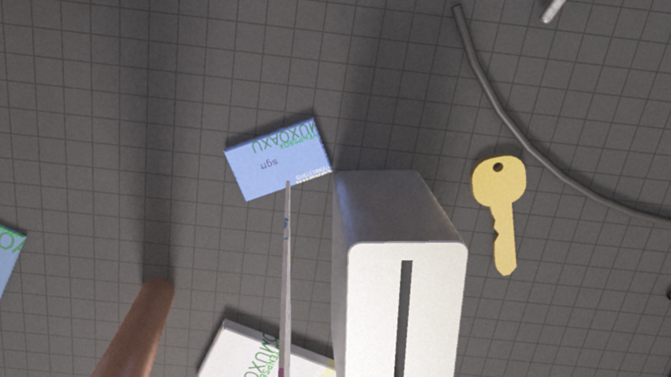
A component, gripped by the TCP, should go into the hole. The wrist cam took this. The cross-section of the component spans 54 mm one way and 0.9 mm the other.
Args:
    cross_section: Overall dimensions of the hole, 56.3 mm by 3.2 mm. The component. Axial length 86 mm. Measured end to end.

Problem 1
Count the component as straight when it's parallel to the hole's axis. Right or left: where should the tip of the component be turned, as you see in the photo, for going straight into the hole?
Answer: left
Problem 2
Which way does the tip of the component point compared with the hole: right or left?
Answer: Right
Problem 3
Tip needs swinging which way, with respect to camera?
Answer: Away from the camera.
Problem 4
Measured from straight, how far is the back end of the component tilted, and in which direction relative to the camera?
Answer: 11°, away from the camera
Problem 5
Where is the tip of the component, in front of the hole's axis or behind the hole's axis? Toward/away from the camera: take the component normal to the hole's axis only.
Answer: In front
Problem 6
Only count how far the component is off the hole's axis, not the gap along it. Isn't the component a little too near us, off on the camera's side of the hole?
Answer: Yes
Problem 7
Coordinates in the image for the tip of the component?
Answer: [288, 264]
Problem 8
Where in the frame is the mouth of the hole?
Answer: [401, 342]
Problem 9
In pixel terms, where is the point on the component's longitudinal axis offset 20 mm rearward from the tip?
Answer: [286, 325]
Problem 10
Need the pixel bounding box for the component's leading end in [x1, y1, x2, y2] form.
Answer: [286, 185, 290, 330]
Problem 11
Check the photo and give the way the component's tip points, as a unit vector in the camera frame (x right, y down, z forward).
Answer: [0.01, -0.50, 0.86]
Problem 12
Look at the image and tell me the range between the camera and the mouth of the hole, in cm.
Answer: 16.3 cm
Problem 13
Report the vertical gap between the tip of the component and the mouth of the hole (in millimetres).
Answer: 7 mm
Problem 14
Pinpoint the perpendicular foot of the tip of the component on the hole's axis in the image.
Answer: [406, 359]
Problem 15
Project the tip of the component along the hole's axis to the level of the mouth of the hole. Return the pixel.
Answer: [288, 251]
